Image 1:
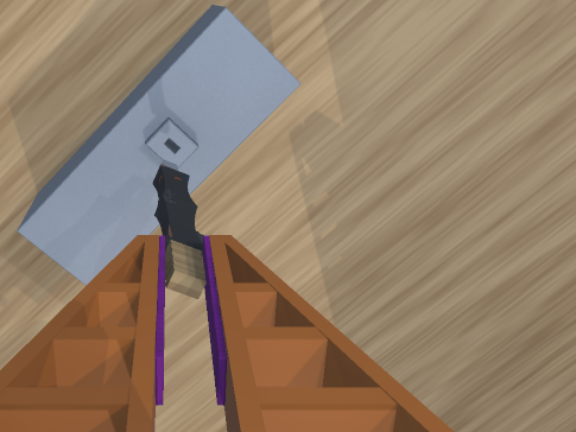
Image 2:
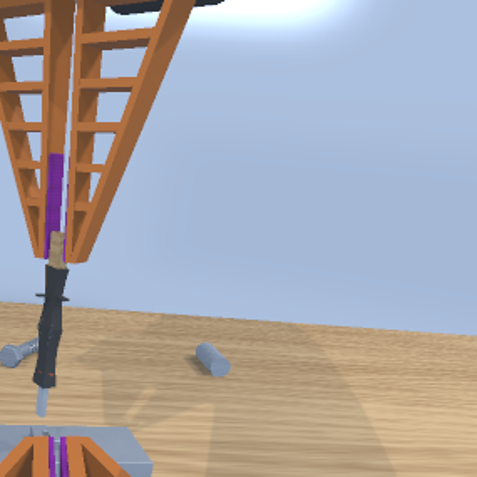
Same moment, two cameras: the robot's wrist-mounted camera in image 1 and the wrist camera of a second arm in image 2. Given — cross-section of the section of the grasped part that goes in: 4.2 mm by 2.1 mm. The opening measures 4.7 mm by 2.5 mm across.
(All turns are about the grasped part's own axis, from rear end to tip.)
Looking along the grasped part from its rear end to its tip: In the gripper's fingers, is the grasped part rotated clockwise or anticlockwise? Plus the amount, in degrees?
23° clockwise
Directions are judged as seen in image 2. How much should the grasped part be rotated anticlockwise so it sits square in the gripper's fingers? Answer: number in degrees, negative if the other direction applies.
+23
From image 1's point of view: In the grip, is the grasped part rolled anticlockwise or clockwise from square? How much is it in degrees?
23° clockwise
